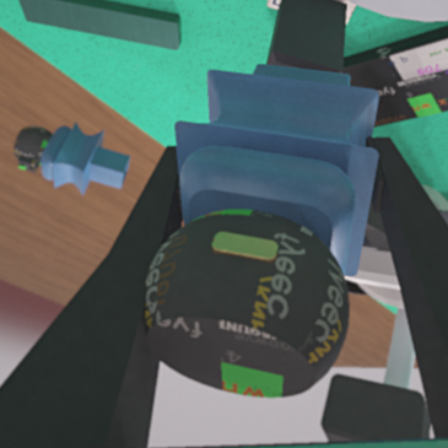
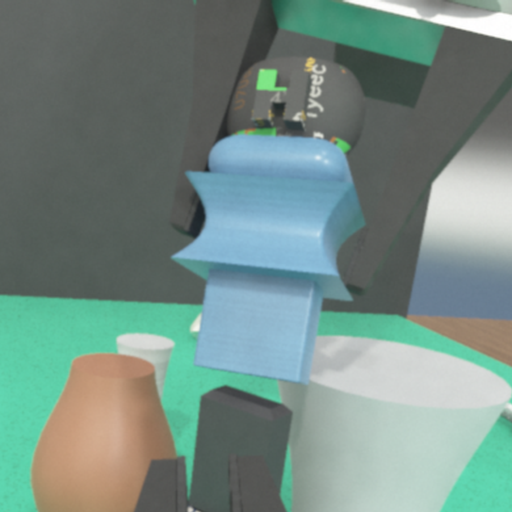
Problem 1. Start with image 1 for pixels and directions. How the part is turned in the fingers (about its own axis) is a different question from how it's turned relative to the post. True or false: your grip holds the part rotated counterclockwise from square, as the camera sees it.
False
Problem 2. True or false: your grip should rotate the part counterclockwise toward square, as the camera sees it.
True
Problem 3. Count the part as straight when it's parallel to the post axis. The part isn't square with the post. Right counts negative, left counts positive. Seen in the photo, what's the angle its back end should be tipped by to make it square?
-4°
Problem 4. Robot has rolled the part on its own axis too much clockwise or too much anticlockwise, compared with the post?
anticlockwise
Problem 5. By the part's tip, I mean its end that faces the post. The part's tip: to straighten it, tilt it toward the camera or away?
Toward, by 17°.
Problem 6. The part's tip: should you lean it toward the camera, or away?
toward
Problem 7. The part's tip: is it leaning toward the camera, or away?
away
